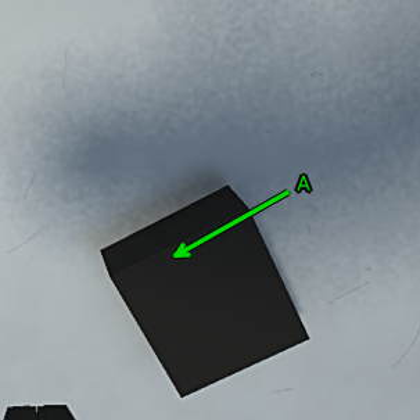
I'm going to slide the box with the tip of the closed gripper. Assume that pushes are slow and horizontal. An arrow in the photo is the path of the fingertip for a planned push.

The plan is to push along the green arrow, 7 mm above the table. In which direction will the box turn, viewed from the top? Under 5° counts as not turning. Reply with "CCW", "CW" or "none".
CCW
